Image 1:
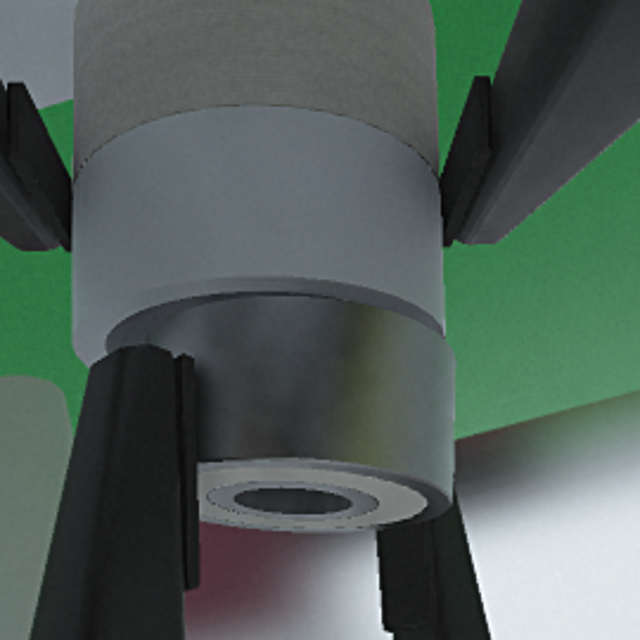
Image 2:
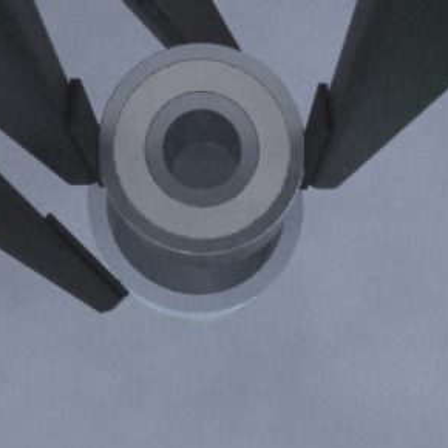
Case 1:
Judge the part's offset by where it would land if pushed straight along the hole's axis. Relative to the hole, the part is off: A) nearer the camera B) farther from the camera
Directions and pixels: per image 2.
B

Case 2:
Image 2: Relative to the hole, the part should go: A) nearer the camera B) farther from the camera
A

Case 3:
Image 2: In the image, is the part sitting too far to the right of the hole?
Yes

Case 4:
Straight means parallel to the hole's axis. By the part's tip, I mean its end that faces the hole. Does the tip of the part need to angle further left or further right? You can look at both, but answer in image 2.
Further left

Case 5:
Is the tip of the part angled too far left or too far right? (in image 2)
Too far right
